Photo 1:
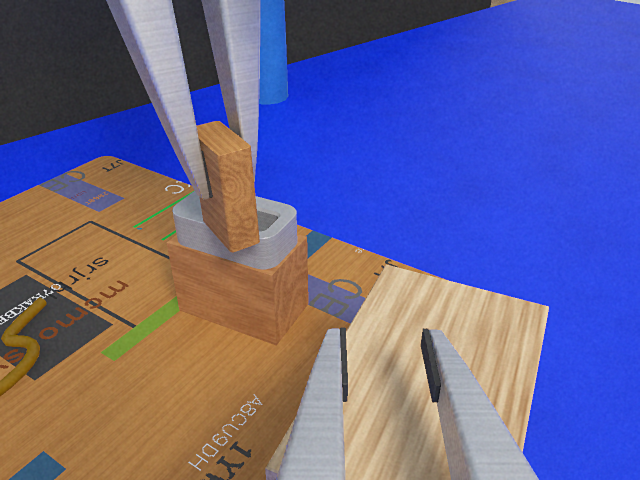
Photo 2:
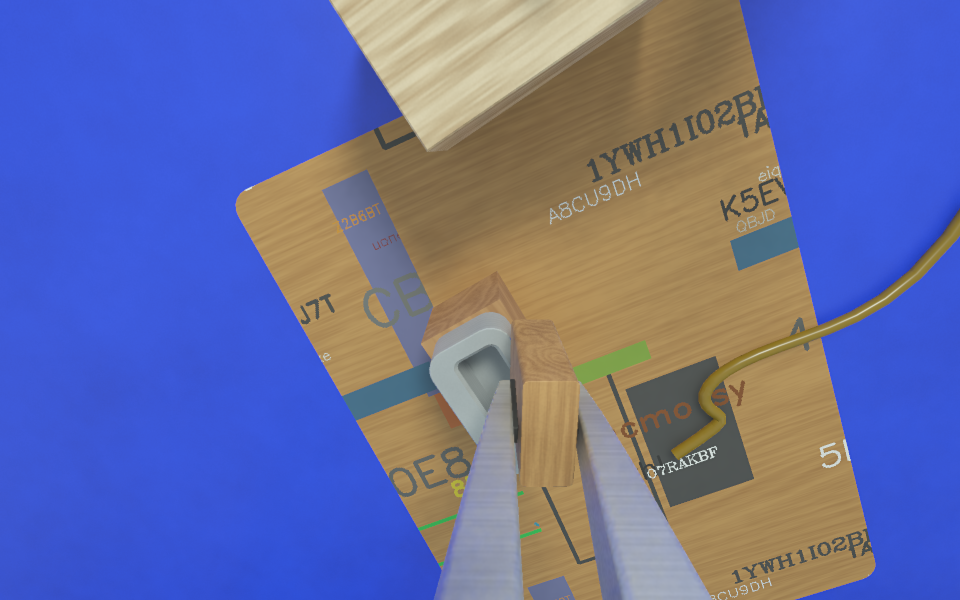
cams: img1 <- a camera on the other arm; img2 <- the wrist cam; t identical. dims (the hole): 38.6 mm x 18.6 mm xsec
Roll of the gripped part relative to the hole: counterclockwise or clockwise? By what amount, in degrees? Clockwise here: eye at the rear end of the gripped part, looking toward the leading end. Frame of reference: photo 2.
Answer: 31.1° clockwise

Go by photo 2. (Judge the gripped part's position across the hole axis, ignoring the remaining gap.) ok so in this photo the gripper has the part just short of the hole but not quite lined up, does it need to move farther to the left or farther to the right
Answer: farther to the left

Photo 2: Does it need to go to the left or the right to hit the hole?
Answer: left

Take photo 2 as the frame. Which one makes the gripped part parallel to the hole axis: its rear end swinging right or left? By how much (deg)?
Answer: 0.8° left

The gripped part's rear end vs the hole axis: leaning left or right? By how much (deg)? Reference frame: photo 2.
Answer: 0.8° right

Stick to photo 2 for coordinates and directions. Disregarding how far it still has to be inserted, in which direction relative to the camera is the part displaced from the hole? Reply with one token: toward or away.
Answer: toward

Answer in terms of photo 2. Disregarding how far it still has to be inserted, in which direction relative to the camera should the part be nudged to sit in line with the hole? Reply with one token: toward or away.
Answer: away
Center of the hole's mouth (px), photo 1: (241, 214)
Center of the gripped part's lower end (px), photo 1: (230, 231)
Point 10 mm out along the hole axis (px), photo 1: (239, 198)
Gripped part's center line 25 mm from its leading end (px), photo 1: (225, 190)
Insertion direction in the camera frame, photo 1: [0.00, 0.82, 0.57]
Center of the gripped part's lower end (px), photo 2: (531, 362)
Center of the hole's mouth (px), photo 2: (497, 392)
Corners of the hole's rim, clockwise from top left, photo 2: (454, 366), (493, 345), (539, 417), (501, 436)
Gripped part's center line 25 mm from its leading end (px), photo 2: (538, 390)
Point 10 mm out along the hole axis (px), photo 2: (498, 403)
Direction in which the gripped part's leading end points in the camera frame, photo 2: [-0.01, -0.30, 0.95]
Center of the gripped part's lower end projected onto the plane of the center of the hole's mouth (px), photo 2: (530, 360)
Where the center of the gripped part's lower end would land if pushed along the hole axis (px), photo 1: (231, 233)

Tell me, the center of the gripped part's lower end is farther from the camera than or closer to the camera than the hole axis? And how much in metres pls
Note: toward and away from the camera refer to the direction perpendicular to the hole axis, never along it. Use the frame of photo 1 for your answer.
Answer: 0.0186 m closer

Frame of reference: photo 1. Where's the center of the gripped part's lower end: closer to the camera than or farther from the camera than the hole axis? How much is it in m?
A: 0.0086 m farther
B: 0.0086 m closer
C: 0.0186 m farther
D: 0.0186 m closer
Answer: D

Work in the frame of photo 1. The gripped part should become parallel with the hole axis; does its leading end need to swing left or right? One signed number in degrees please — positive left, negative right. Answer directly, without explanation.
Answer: 0.8

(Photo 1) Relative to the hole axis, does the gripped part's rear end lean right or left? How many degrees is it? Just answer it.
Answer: 0.8° left
